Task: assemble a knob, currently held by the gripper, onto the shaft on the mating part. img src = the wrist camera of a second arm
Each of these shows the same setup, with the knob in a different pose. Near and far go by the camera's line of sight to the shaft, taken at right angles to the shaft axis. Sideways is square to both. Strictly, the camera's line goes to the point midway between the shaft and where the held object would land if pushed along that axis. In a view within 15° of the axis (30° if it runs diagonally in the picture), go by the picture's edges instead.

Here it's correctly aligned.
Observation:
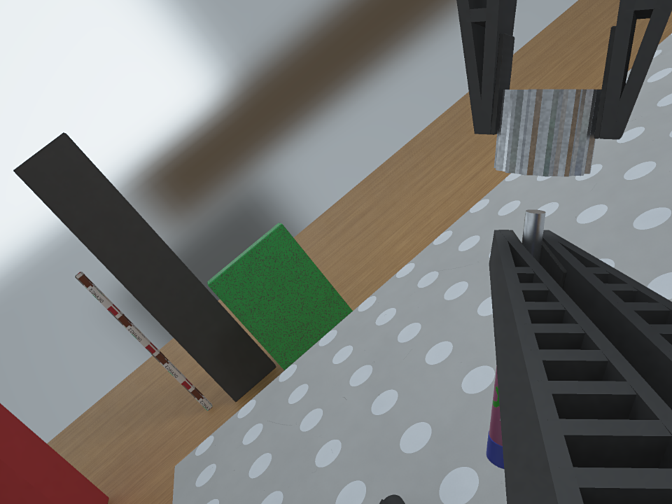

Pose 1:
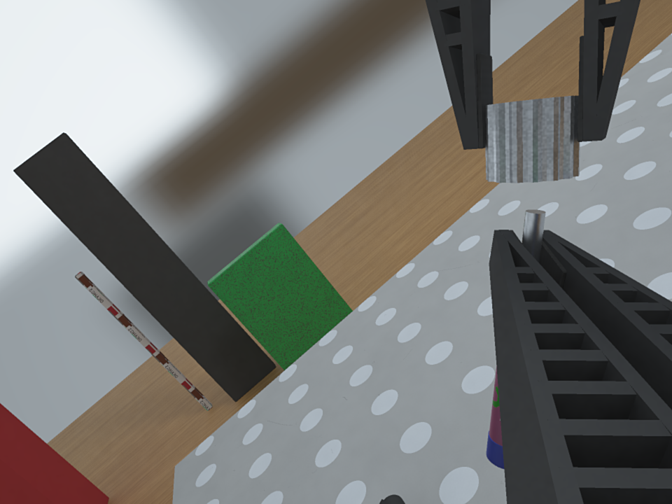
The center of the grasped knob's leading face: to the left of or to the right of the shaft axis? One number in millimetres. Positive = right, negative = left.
-2
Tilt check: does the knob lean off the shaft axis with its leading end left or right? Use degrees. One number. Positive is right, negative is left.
+7
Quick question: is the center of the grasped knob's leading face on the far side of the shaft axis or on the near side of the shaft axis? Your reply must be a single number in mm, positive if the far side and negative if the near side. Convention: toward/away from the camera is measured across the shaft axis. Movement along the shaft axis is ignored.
+3
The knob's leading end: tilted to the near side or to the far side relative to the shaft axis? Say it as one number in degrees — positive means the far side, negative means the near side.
-2
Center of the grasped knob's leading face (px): (531,177)
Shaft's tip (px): (535,211)
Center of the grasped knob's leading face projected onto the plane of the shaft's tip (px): (527,208)

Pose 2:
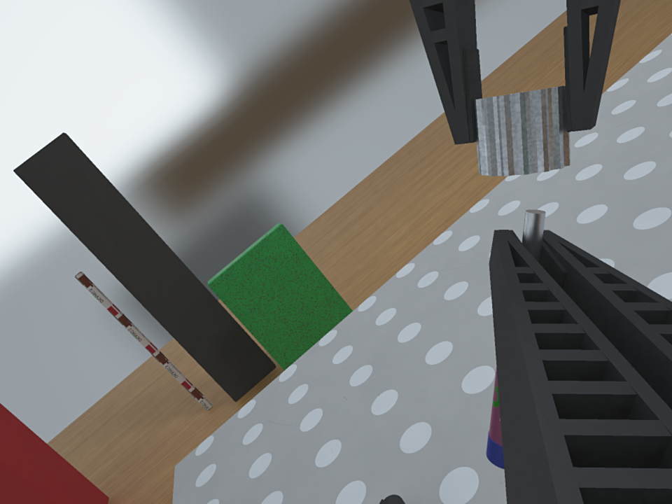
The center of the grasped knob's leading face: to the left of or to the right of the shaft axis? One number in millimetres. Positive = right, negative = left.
-4
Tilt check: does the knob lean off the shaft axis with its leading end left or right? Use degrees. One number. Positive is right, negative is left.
+9
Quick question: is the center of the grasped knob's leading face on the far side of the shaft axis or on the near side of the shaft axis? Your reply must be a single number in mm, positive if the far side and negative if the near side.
+4
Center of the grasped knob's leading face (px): (523,168)
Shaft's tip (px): (535,211)
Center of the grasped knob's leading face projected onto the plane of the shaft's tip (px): (519,207)

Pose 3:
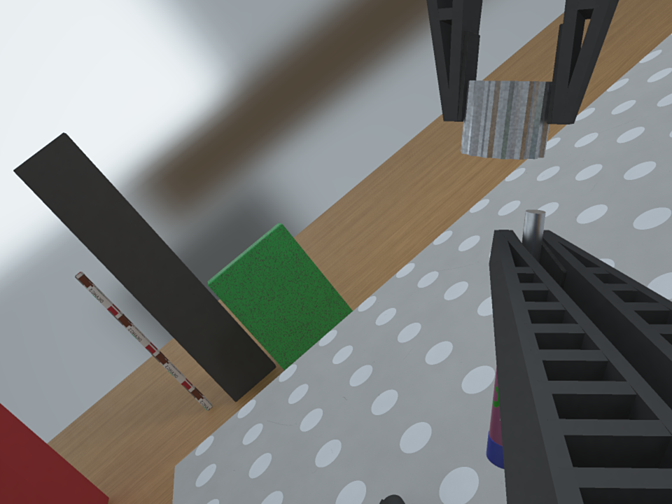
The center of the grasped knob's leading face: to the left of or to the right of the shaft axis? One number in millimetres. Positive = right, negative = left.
-10
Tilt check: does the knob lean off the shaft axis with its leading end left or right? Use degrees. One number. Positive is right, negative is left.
-1
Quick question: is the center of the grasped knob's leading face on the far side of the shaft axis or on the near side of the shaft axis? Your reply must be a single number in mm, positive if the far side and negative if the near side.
+13
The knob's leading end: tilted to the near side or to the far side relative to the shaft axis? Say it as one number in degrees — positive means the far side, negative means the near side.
+1
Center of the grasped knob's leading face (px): (501,153)
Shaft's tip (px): (535,211)
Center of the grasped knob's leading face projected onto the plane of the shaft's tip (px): (497,199)

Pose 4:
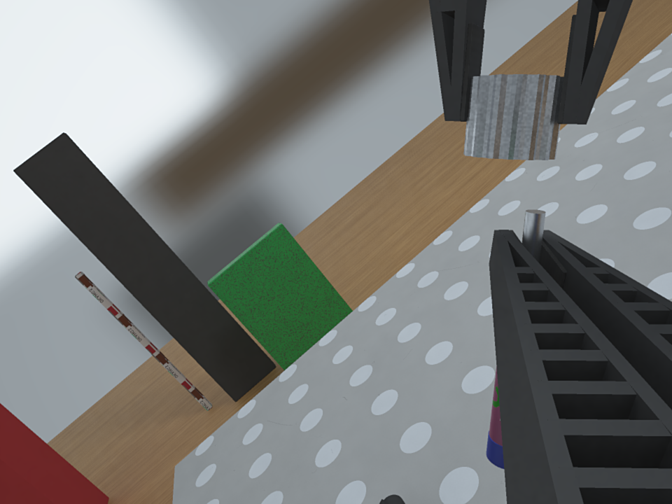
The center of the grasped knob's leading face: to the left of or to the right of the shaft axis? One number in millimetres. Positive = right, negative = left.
-8
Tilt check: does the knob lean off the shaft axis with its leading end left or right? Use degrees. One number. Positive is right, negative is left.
-1
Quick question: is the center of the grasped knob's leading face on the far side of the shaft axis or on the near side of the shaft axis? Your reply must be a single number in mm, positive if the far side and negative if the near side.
+2
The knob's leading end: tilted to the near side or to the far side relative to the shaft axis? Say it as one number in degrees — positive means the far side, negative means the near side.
-3
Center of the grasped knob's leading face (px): (508,156)
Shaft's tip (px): (535,211)
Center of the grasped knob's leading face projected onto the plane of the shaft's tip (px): (503,208)

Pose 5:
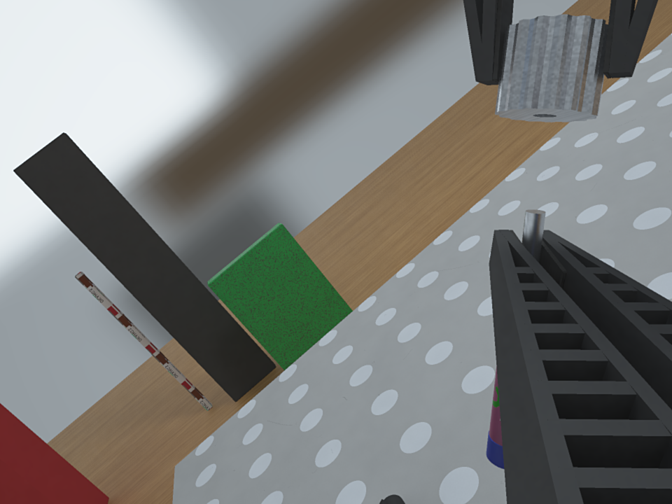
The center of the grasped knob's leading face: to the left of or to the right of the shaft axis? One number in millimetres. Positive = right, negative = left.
-1
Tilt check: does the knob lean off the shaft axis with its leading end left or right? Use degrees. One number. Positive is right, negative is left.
-1
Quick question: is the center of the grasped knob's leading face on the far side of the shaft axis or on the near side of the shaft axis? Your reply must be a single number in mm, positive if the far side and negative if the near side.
-4
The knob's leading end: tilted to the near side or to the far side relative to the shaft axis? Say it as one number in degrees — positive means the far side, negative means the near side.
-10
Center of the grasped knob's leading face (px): (544,115)
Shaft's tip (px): (535,211)
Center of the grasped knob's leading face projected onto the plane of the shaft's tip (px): (532,214)

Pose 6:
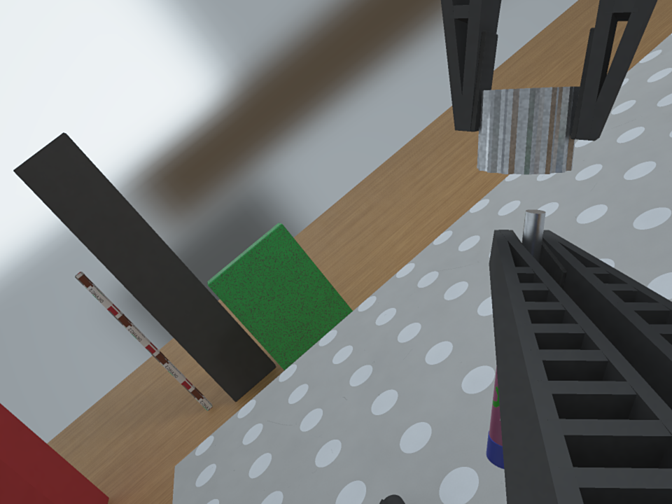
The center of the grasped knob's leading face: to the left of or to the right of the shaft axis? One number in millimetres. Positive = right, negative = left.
-4
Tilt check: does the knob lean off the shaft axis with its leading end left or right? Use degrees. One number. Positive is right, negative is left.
+2
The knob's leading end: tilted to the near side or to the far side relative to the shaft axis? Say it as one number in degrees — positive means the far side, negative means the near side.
0
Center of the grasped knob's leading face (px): (523,168)
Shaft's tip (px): (535,211)
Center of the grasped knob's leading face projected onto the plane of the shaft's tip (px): (518,210)
